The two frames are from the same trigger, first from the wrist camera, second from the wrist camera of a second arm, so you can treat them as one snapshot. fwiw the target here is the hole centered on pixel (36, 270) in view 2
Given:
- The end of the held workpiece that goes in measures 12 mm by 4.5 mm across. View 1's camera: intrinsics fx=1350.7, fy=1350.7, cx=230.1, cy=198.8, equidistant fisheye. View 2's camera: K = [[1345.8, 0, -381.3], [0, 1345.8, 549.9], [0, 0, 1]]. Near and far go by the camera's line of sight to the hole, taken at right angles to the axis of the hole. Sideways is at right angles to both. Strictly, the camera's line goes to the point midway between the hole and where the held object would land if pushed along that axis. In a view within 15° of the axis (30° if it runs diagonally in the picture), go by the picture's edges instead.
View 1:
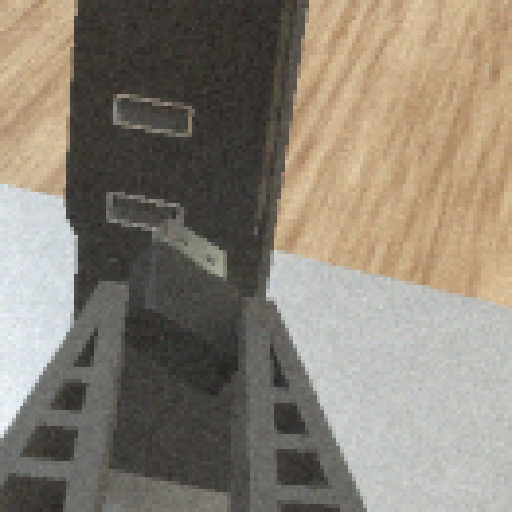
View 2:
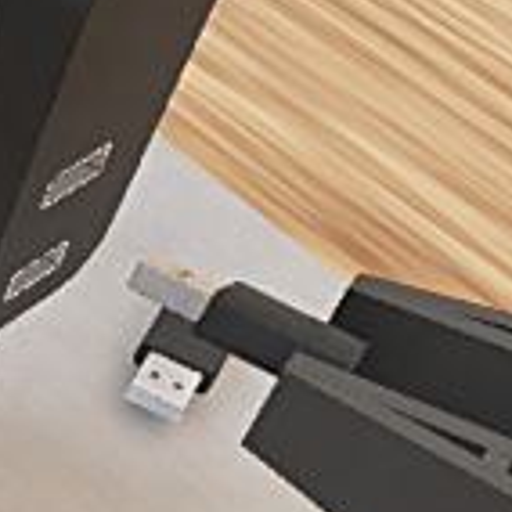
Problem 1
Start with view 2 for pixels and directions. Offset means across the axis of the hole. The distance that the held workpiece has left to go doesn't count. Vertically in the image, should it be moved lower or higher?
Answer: Lower

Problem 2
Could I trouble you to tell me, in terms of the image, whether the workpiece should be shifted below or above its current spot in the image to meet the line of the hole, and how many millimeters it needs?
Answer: Below, 9.5 mm

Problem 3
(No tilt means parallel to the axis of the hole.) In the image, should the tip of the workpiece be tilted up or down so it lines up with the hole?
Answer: up

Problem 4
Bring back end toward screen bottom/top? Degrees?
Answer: Toward screen bottom, 10°

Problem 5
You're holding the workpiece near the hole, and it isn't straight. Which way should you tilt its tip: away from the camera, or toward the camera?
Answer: away

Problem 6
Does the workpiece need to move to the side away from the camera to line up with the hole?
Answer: No

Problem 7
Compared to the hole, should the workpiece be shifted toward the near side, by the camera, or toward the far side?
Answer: Toward the near side, 5.4 mm.
